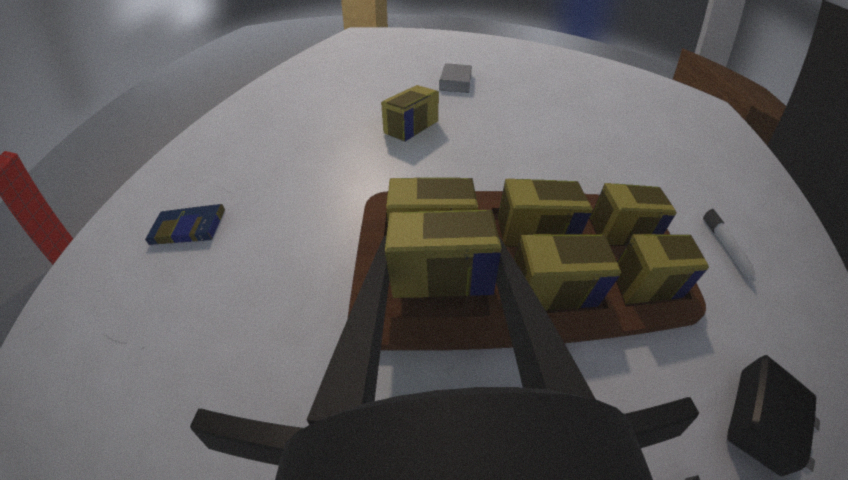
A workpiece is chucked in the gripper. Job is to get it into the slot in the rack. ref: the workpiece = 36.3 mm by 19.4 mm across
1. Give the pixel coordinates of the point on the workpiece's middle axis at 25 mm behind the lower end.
[442, 227]
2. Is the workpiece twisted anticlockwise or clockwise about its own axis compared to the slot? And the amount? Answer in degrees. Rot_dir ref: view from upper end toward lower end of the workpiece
0°
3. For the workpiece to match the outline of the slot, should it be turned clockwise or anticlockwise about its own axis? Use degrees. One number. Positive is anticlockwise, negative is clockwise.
0
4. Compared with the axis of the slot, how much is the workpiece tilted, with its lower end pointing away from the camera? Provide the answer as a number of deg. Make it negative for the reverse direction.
-5
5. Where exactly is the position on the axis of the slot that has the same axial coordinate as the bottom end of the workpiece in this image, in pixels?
[433, 280]
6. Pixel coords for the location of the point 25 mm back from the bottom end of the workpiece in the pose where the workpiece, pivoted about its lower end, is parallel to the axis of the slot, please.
[445, 232]
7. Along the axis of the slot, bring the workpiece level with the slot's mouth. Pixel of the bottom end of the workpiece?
[441, 286]
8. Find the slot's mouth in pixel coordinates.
[433, 289]
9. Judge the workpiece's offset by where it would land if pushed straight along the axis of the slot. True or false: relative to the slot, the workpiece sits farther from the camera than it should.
True
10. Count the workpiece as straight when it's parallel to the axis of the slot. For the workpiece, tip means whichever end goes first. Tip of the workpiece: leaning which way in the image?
Right
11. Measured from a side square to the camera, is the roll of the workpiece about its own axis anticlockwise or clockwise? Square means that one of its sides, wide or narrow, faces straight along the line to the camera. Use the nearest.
anticlockwise
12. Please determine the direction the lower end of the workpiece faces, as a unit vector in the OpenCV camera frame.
[0.04, 0.74, 0.68]
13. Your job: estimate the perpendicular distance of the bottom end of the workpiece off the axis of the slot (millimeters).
3.7 mm
